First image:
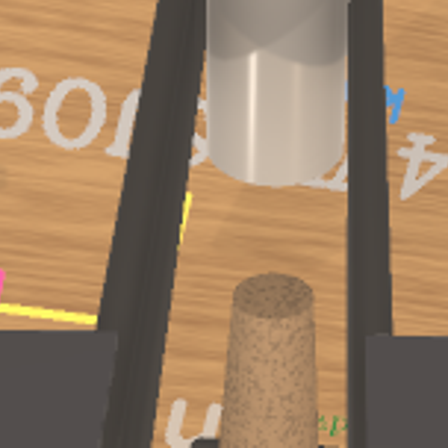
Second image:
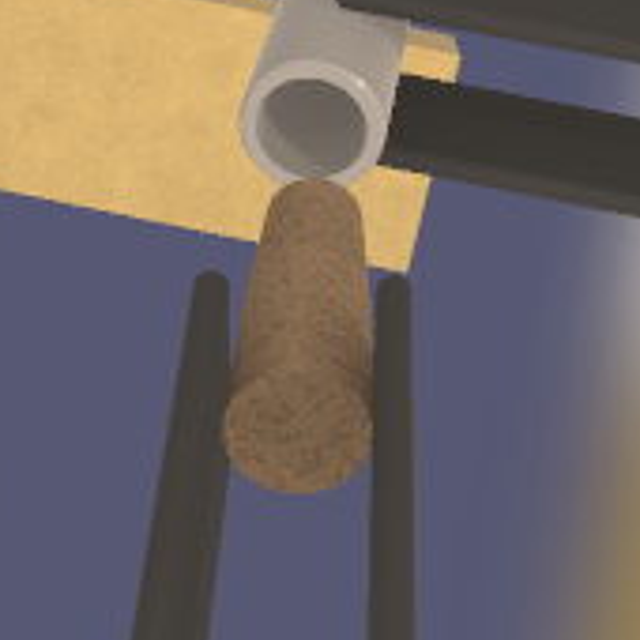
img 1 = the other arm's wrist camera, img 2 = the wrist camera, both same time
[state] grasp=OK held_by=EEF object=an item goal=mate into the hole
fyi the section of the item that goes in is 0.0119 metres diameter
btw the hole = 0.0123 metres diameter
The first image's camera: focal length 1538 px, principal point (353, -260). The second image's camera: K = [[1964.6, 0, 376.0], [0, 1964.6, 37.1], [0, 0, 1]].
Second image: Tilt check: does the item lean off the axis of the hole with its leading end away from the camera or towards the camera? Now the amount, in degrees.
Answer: Away, 1°

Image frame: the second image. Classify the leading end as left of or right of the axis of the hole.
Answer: Right

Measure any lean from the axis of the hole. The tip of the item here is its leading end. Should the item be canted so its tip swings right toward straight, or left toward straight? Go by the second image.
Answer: Right

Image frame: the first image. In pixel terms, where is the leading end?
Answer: (273, 295)

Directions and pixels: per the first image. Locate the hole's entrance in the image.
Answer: (275, 148)

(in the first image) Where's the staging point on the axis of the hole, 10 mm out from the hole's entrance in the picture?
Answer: (274, 220)

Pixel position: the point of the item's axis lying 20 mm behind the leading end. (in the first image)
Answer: (268, 441)

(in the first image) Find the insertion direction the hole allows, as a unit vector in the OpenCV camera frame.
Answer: [0.03, -0.95, -0.31]

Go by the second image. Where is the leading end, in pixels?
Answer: (314, 220)

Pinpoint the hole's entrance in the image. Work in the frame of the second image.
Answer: (311, 128)

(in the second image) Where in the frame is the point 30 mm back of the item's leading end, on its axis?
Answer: (300, 397)

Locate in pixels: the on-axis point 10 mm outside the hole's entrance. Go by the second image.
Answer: (298, 173)

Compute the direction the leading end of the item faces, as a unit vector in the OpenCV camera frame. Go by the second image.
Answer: [0.01, -0.43, 0.90]

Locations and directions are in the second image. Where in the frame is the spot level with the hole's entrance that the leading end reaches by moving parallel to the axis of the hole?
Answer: (336, 133)

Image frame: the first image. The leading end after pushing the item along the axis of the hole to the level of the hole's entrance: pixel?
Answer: (275, 161)

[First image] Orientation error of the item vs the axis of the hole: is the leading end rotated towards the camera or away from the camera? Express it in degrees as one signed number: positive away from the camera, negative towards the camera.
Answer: 5

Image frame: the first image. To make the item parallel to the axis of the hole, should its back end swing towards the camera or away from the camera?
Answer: Away

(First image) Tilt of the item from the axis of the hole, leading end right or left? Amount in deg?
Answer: Right, 1°
